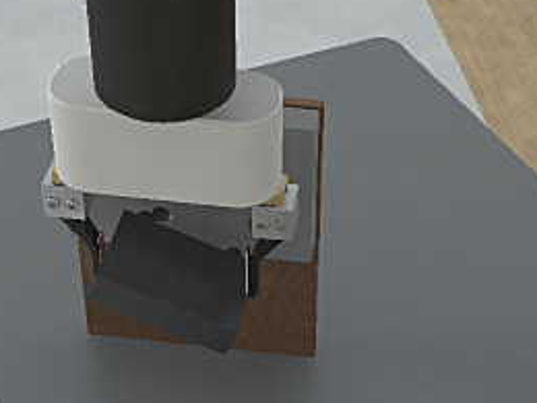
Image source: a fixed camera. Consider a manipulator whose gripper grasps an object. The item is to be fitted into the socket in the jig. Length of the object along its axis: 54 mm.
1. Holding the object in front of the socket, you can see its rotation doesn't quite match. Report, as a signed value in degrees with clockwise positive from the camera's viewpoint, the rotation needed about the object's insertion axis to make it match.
-22 degrees
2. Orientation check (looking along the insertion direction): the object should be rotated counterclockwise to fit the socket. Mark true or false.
True
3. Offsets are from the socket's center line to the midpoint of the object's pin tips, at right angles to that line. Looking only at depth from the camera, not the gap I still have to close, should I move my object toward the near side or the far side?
Toward the near side.
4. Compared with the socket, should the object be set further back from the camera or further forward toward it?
Further forward
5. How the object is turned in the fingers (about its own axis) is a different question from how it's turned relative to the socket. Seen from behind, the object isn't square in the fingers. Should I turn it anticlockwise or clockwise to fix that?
anticlockwise
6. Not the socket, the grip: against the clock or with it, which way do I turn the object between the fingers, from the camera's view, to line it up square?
against
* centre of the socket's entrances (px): (207, 220)
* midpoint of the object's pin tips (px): (190, 234)
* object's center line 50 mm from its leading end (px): (164, 309)
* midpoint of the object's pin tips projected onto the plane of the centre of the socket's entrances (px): (193, 225)
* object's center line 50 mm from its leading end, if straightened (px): (165, 309)
